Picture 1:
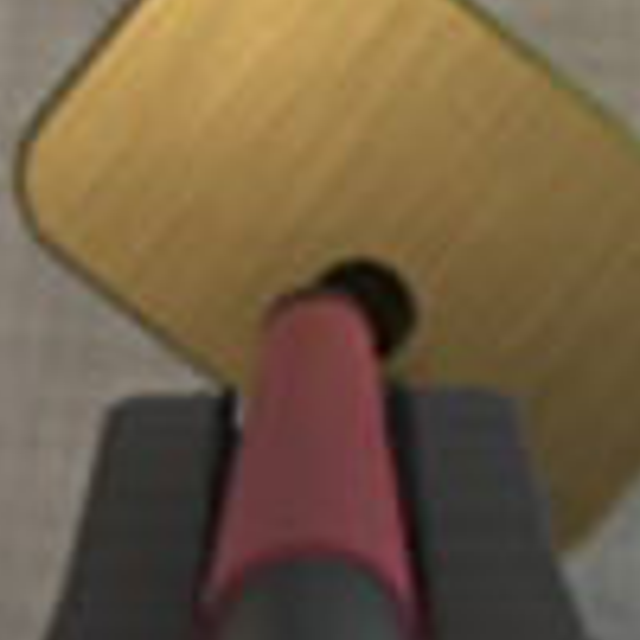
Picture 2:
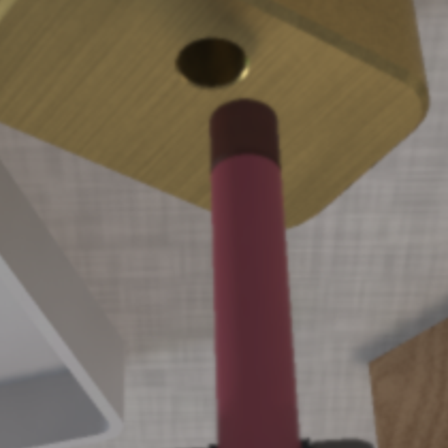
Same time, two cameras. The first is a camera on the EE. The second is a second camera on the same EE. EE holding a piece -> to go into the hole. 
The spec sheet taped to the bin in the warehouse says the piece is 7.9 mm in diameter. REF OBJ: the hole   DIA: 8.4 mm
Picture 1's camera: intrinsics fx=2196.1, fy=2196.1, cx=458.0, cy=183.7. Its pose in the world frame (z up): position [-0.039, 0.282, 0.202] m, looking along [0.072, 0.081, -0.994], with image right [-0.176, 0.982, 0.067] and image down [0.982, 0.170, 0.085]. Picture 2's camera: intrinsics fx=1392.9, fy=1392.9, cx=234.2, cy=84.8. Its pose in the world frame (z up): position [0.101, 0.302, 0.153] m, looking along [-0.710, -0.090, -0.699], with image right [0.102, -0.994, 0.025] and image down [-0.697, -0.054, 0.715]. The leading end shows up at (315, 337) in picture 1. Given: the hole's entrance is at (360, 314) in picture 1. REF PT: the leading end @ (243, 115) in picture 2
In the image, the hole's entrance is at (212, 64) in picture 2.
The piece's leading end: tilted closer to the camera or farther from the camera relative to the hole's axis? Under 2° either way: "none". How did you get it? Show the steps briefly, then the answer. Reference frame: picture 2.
If it were straight, the piece would be seen about 47° from end-on
It's seen about 48° from end-on
Its back end leans 48 - 47 = 1° farther from the camera, so its leading end points closer to the camera
So: none
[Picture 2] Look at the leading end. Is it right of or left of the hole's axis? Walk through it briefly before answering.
Leading end at (243, 115), hole at (212, 64)
Gap along the axis ≈ 9.0 mm
Pushed straight in, it lands at (241, 60)
Its miss has a component of 29.0 px right
Scale that way ≈ 8.36 px/mm
Offset = 29.0 / 8.36 = 3.5 mm
So: right
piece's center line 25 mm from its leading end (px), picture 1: (314, 393)
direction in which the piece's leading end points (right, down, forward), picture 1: [-0.06, -0.07, 1.00]
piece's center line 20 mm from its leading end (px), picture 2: (249, 256)
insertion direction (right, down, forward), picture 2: [-0.02, -0.72, 0.70]
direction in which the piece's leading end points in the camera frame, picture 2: [-0.03, -0.73, 0.69]
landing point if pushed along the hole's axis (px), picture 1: (315, 319)
